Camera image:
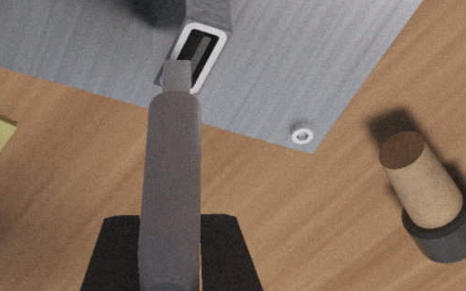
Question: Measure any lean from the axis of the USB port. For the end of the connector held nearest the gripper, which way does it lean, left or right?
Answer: left
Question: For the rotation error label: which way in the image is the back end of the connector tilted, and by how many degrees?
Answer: Left, 2.2°
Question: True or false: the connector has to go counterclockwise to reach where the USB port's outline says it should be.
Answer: False.
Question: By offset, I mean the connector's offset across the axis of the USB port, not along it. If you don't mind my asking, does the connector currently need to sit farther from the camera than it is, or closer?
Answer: closer
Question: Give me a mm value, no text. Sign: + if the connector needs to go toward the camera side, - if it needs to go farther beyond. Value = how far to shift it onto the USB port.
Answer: 1
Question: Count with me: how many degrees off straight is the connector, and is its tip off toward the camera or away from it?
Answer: 4.9 degrees, away from the camera.
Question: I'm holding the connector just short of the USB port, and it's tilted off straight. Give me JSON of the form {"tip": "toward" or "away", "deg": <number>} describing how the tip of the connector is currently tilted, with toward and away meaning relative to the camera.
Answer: {"tip": "away", "deg": 4.9}
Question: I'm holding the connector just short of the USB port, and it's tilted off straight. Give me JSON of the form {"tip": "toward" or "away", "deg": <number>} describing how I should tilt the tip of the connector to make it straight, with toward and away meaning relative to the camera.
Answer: {"tip": "toward", "deg": 4.9}
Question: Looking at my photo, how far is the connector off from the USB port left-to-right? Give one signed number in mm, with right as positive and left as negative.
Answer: -3 mm
